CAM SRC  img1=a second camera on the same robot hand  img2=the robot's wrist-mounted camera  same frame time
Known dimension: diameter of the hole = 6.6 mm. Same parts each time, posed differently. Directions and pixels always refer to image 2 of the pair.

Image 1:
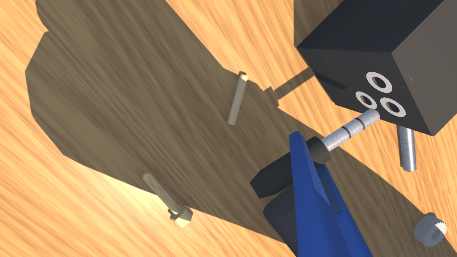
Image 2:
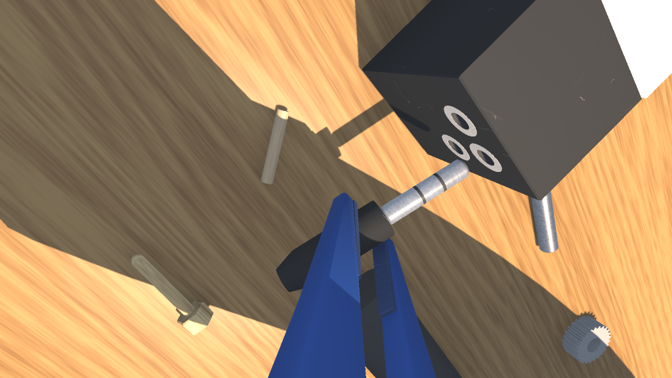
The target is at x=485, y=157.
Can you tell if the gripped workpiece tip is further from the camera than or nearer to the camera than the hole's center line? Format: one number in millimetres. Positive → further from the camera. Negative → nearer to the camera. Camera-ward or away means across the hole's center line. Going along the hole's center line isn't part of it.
4.5
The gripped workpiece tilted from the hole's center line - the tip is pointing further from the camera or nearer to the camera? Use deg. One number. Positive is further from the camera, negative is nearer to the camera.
5
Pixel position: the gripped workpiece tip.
x=464, y=166
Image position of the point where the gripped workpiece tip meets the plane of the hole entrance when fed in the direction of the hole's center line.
x=475, y=155

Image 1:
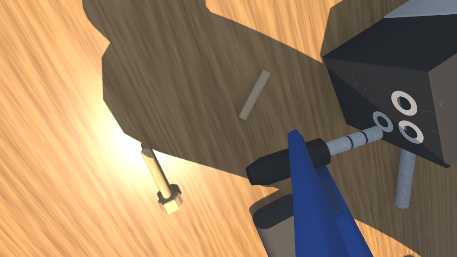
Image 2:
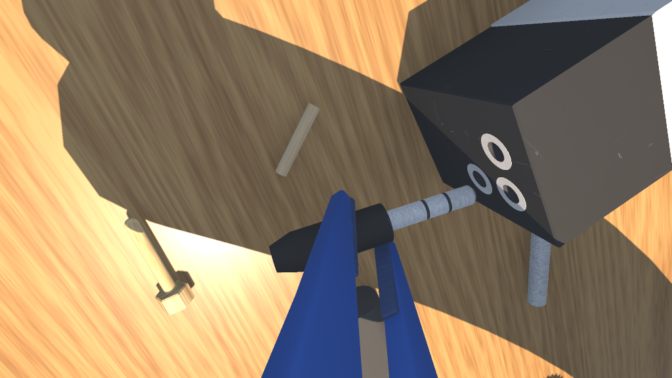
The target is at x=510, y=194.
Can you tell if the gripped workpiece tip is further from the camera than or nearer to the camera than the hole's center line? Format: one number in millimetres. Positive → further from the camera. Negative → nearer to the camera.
8.9
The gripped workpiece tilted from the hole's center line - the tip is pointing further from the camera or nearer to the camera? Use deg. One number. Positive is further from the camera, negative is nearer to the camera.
8
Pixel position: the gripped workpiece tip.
x=472, y=193
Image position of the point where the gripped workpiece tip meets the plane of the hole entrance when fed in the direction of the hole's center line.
x=487, y=183

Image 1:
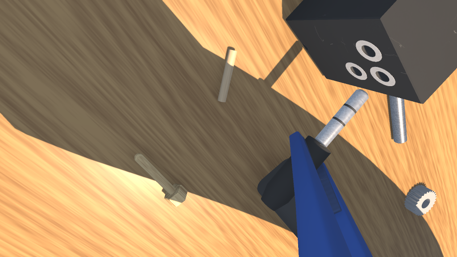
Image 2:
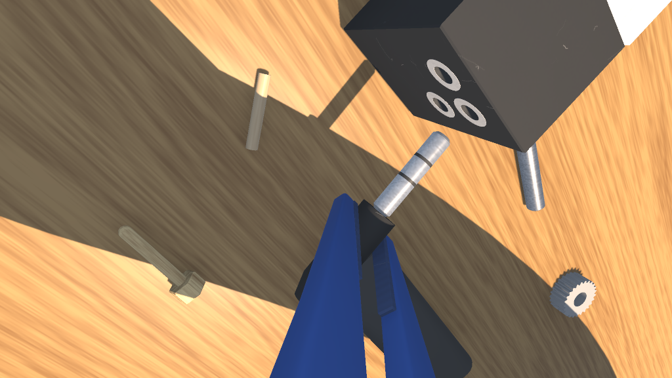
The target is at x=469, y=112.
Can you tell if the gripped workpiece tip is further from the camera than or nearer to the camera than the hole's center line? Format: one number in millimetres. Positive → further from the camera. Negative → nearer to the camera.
1.3
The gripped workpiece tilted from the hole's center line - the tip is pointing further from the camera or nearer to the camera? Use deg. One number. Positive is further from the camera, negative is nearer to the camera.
-3
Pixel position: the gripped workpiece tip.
x=443, y=135
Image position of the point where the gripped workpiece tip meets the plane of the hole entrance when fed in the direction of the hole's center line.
x=466, y=111

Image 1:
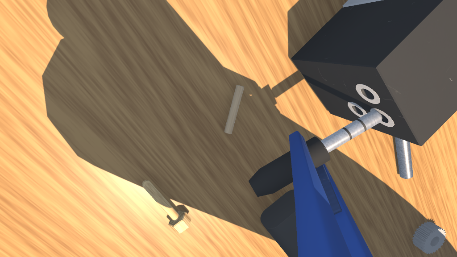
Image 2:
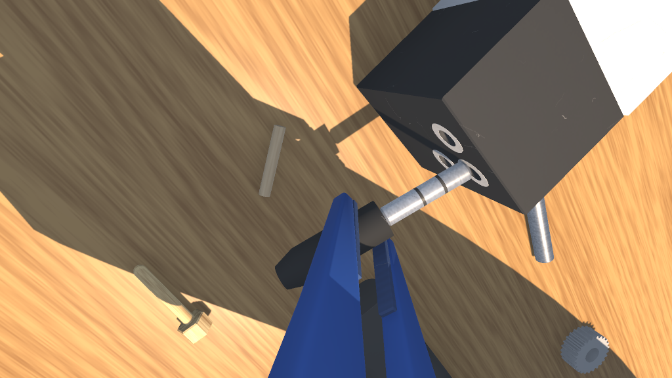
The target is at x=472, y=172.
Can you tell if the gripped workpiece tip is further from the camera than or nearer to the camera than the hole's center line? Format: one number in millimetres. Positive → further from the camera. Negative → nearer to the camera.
-1.4
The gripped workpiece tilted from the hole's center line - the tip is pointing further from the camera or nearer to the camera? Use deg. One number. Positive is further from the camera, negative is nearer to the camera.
3
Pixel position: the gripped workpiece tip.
x=467, y=169
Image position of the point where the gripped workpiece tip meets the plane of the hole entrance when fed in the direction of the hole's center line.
x=468, y=167
